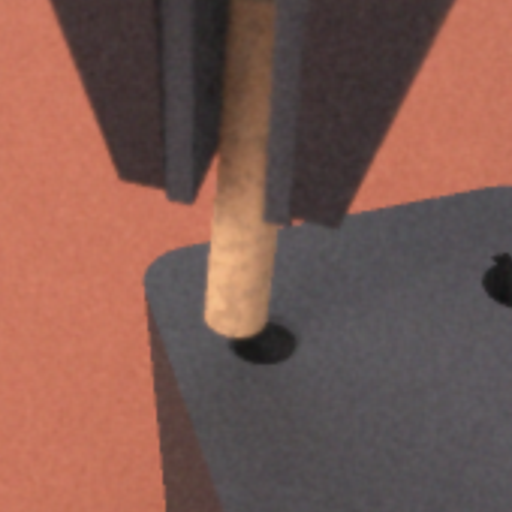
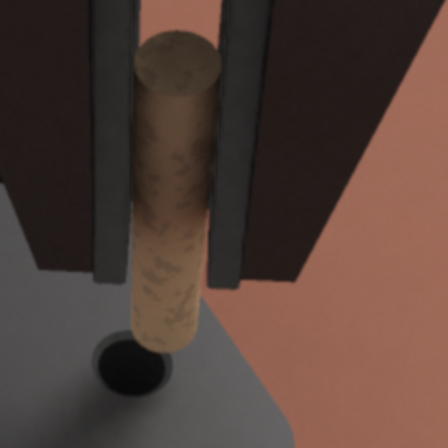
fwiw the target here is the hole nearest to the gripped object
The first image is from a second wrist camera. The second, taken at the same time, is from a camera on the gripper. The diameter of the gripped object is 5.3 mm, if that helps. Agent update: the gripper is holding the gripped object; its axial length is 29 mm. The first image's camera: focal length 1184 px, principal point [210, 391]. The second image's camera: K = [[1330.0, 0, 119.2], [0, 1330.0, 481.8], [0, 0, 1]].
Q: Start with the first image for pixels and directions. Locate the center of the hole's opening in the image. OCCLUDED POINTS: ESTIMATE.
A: [264, 338]
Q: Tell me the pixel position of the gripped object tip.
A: [235, 317]
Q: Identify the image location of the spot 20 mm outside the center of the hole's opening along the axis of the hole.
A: [263, 146]
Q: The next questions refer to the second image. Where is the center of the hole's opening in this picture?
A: [132, 363]
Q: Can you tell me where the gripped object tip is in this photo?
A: [164, 324]
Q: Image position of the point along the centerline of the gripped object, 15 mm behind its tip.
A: [170, 208]
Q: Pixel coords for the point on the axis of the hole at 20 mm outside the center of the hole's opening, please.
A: [159, 195]
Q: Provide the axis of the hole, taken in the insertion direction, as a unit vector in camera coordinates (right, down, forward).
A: [-0.09, 0.50, 0.86]
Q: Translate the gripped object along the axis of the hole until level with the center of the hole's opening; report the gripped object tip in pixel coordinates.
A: [159, 349]
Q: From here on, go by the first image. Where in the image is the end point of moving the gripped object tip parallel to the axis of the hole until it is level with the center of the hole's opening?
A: [236, 346]
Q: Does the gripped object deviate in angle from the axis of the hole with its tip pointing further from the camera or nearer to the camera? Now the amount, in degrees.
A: 3° nearer
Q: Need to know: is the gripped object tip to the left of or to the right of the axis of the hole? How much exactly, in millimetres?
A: 3 mm left
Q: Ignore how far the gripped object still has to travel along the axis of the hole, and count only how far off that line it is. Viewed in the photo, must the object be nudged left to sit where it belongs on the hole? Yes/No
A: No
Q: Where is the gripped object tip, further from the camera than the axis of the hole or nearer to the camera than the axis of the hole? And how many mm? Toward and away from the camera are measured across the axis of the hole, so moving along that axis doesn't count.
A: 1 mm nearer
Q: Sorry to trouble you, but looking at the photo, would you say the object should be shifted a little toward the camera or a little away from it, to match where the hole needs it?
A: away
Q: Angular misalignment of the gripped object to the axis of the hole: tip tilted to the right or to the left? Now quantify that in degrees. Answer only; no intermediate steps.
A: 6° left
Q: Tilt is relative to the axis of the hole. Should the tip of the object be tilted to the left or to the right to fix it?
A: The tip should be tilted to the right.
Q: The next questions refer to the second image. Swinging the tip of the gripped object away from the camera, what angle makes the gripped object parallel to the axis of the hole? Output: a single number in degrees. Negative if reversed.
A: -5
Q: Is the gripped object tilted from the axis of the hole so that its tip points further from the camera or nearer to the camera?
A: further
